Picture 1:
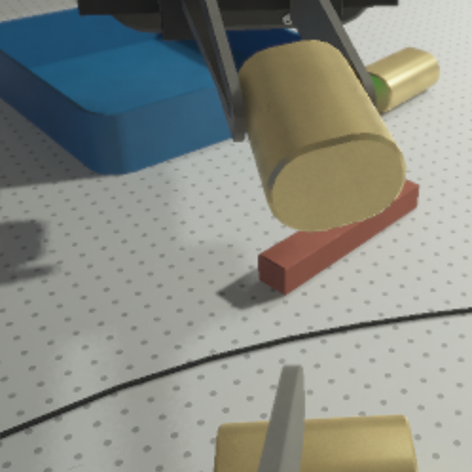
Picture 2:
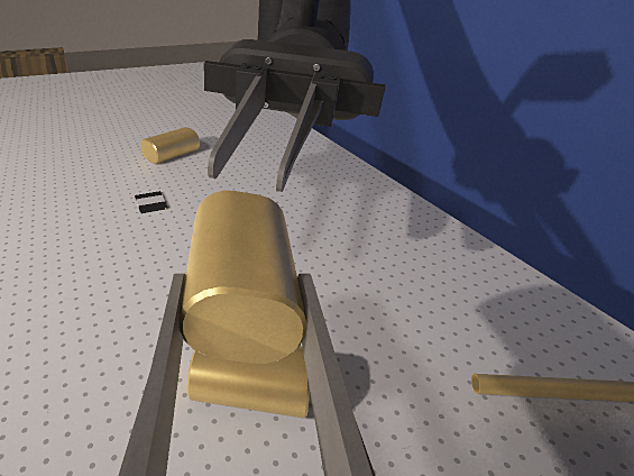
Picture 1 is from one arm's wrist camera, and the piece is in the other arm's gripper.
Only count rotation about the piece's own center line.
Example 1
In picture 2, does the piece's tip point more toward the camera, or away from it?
Away
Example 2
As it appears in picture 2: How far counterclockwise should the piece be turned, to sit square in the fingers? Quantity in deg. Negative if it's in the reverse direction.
+10
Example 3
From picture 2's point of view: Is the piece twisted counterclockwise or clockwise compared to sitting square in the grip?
Clockwise
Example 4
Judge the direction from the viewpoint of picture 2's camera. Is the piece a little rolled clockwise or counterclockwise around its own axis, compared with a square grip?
Clockwise
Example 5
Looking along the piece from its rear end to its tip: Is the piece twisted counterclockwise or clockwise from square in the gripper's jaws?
Clockwise
